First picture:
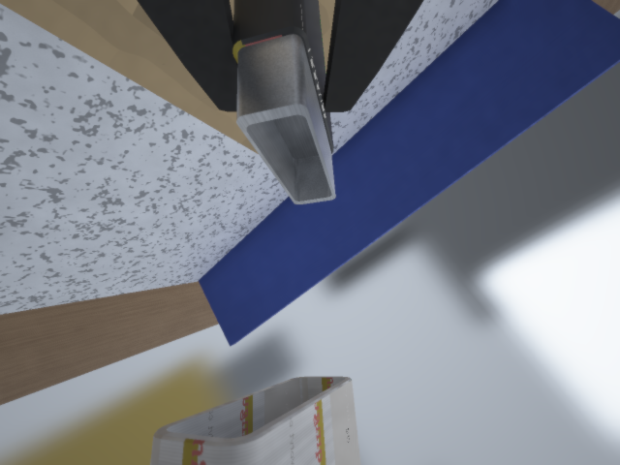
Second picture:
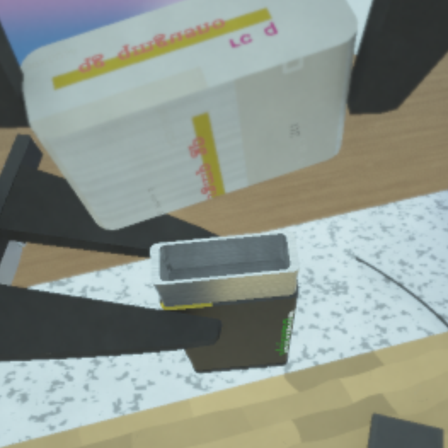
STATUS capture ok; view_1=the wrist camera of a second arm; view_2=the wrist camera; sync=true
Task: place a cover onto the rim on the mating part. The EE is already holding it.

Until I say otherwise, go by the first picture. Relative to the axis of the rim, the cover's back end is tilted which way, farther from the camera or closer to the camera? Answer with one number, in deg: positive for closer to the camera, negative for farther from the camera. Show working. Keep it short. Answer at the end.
If it were straight, the cover would be seen about 104° from end-on
It's seen about 101° from end-on
Its back end leans 104 - 101 = 3° closer to the camera, so its leading end points farther from the camera
Answer: 3
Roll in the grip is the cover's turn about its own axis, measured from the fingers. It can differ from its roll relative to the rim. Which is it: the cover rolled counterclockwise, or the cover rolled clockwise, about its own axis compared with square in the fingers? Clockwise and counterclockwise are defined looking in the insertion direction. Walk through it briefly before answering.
Across its leading end, its midline runs from [245, 395] to [320, 397]
Square in the fingers, that would run from [240, 397] to [323, 395]
So it's rolled about 13° counterclockwise
Answer: Counterclockwise
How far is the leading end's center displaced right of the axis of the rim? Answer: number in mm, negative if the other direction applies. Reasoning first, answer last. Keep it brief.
Leading end at [280, 396], rim at [298, 169]
Gap along the axis ≈ 47.9 mm
Pushed straight on, it lands at [274, 176]
Its miss has a component of 24.6 px left
Scale that way ≈ 4.14 px/mm
Offset = 24.6 / 4.14 = 5.9 mm
Answer: -5.9
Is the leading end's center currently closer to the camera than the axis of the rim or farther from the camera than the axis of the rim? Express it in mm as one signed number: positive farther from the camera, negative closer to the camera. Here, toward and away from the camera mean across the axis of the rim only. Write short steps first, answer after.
The first picture: leading end at [280, 396], rim at [298, 169]
The second picture: leading end at [210, 158], rim at [223, 257]
Let g be the gap along the axis, d the offset away from the first picture's camera, and s the offset to the right in the first picture
s ≈ -5.9 mm
In the first picture it looks 42.6 mm out along the axis: 0.86 g + 0.5 d + 0.03 s = 42.6
In the second picture it looks 0.5 mm across the axis (right is positive): 0.94 d + 0.34 s = 0.5
Solving: g = 48.2 mm, d = 2.7 mm
Answer: 2.7
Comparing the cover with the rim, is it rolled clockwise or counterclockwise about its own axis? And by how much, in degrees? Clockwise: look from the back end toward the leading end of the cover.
Counterclockwise, 13 degrees
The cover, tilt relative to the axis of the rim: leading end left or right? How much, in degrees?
0 degrees
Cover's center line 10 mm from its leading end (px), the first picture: [282, 459]
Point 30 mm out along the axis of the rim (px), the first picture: [306, 299]
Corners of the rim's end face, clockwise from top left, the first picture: [232, 117], [305, 101], [336, 199], [295, 205]
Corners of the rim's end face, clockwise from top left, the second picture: [150, 244], [294, 229], [300, 270], [150, 285]
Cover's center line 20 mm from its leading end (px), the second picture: [187, 58]
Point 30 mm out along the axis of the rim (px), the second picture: [212, 190]
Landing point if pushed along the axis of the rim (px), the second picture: [228, 277]
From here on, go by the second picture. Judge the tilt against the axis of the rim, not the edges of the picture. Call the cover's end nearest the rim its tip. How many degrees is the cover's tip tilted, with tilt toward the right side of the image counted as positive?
3°
